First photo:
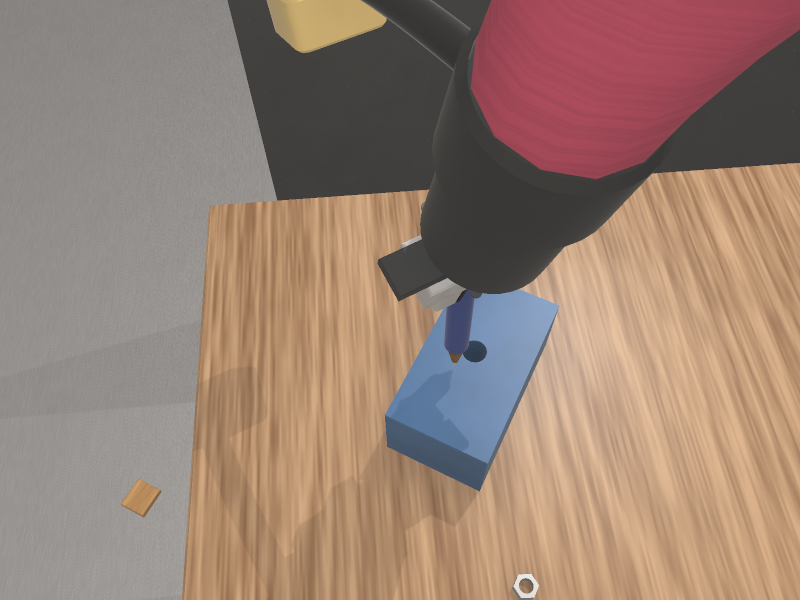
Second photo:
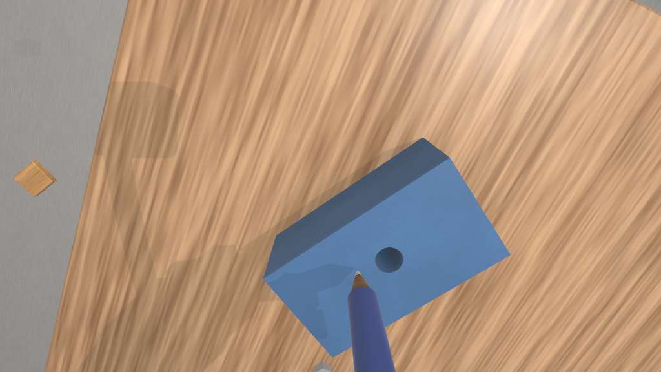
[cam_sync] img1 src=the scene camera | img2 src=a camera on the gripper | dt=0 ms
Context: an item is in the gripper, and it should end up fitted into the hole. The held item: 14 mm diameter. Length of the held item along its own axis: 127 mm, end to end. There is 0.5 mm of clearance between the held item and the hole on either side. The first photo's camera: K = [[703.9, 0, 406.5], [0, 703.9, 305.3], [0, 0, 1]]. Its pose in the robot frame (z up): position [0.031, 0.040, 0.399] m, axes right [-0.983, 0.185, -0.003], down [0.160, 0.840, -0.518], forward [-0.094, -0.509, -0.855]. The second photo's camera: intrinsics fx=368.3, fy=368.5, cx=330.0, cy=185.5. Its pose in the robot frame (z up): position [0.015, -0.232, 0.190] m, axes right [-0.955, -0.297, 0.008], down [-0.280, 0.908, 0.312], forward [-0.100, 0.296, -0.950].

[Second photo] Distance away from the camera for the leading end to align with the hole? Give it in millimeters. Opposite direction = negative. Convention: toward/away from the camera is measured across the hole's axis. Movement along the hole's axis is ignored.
0.0

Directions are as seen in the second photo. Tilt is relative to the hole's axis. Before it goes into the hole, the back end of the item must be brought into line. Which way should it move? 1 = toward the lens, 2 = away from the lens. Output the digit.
2
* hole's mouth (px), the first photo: (474, 351)
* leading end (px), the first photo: (454, 364)
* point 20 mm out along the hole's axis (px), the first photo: (477, 335)
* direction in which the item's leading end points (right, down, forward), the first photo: [0.01, 0.55, 0.84]
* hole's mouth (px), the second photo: (389, 260)
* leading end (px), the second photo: (357, 271)
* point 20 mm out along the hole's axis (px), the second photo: (395, 281)
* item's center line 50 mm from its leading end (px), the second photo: (368, 336)
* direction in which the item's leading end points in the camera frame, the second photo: [-0.02, -0.28, 0.96]
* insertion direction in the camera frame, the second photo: [-0.01, -0.31, 0.95]
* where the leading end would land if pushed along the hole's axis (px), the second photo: (356, 267)
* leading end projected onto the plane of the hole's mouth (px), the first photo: (454, 368)

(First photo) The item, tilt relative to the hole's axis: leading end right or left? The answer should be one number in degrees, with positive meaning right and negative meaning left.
+1

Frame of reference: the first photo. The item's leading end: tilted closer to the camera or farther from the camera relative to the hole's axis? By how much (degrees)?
closer, 2°
